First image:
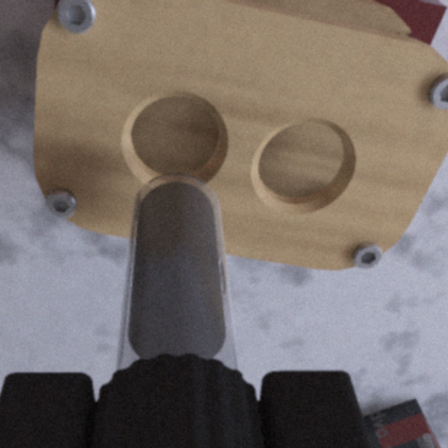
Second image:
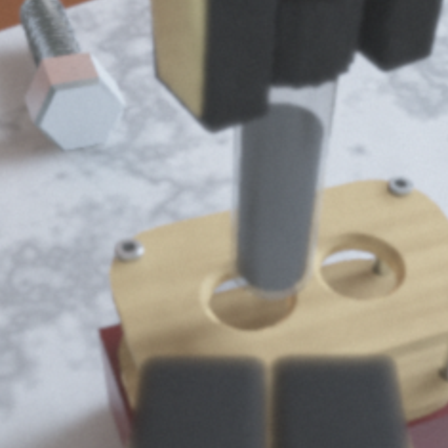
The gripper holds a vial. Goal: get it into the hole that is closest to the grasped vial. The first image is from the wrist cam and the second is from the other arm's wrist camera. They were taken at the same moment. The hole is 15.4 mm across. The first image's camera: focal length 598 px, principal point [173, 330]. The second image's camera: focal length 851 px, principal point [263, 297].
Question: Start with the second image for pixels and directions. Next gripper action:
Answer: Shift the vial 3.6 mm left and 4.8 mm to the far side. Then guide it straight in.
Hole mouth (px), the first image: [175, 144]
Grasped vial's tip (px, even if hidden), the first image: [176, 210]
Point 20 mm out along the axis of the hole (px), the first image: [175, 203]
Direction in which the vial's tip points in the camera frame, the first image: [0.00, -0.66, 0.75]
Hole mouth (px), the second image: [249, 294]
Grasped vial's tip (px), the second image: [270, 271]
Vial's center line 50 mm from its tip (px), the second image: [293, 1]
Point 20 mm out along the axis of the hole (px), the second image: [253, 214]
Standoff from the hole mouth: 11.7 mm
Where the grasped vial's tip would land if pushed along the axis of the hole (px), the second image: [267, 315]
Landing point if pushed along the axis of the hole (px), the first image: [175, 177]
